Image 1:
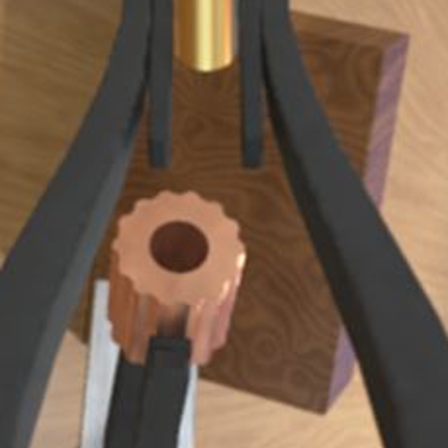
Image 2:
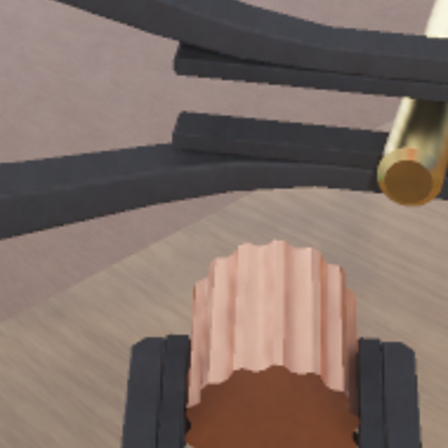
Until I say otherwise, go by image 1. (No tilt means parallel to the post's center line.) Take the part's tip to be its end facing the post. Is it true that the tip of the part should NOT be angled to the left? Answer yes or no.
no
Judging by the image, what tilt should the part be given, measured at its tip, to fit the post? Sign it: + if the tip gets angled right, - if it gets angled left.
-5°
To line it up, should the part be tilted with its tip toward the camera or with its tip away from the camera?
Tilt it 12° with its tip away from the camera.
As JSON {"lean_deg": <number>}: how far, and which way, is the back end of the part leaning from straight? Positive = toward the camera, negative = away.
{"lean_deg": -12}
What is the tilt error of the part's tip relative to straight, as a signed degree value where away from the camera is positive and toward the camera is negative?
-12°
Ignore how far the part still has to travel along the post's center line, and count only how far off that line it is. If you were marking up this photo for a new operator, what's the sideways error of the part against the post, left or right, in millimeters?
Left, 3.5 mm
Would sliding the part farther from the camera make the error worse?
No
